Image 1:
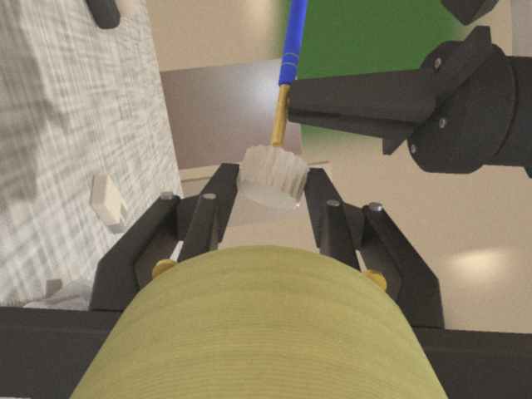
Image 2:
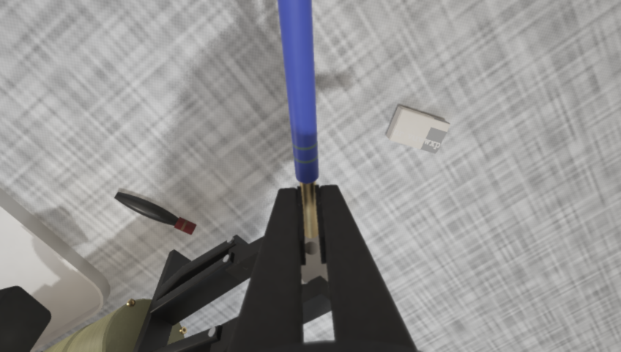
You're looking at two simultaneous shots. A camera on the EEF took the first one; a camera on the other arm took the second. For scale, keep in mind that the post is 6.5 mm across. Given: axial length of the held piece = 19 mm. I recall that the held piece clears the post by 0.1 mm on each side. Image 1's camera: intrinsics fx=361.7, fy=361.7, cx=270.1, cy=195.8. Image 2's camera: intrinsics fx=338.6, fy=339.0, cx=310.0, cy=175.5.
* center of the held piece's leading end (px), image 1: [277, 162]
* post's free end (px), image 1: [276, 146]
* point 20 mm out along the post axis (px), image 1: [270, 183]
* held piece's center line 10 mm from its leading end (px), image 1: [271, 179]
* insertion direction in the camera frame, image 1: [0.15, -0.96, 0.23]
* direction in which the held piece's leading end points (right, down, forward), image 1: [0.30, -0.90, 0.31]
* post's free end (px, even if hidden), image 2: [311, 233]
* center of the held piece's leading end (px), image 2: [311, 248]
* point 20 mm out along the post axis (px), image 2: [313, 259]
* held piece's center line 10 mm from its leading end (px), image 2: [310, 257]
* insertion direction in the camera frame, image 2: [-0.05, -0.74, -0.67]
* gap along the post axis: 8.3 mm
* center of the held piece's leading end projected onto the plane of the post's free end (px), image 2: [310, 237]
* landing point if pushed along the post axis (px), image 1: [280, 146]
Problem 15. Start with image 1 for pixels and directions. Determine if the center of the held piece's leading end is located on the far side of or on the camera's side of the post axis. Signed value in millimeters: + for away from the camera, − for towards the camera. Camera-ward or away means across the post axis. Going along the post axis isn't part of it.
-0.7
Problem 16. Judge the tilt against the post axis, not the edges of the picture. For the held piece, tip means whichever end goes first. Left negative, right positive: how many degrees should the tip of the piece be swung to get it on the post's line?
-9°
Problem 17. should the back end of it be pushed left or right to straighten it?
right
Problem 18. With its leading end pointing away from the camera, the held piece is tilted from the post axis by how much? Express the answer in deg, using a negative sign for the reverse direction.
5
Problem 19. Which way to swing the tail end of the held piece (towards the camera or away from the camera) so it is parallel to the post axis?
away
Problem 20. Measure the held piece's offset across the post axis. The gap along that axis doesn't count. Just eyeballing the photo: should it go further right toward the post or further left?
It should go further left.
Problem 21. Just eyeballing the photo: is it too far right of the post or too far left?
It's too far right.
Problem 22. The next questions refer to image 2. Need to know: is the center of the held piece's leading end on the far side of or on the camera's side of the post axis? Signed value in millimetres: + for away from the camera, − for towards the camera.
-1.8
